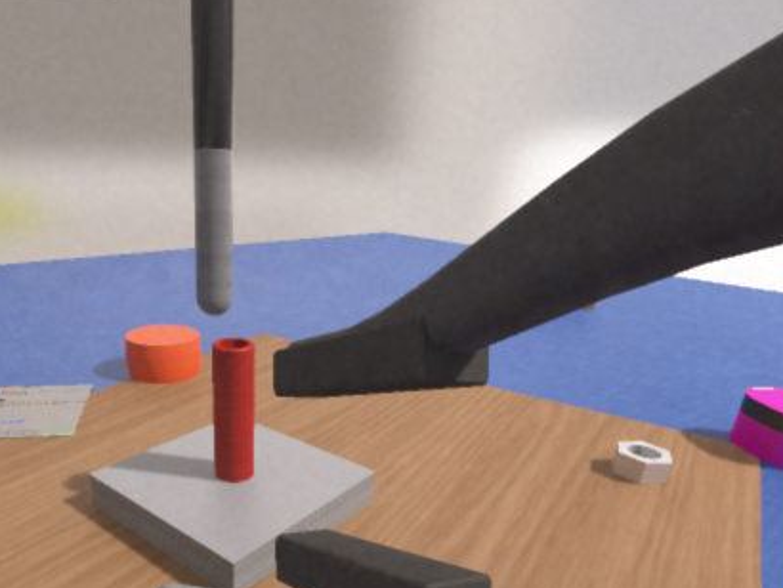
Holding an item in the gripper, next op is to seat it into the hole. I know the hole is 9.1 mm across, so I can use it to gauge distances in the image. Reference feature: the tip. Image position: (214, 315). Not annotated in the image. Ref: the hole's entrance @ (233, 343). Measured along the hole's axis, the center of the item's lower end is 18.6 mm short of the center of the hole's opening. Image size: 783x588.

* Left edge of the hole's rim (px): (217, 343)
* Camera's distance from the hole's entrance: 16.8 cm
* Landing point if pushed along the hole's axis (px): (216, 398)
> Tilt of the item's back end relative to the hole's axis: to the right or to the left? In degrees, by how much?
Right, 0.7 degrees
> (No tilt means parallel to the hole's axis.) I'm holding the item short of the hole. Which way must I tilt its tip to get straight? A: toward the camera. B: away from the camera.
B
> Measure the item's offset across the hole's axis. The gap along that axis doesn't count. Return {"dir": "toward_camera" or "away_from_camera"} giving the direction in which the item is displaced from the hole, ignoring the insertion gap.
{"dir": "toward_camera"}
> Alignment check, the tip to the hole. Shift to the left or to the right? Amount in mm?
Right, 4 mm
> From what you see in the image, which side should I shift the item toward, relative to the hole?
The right
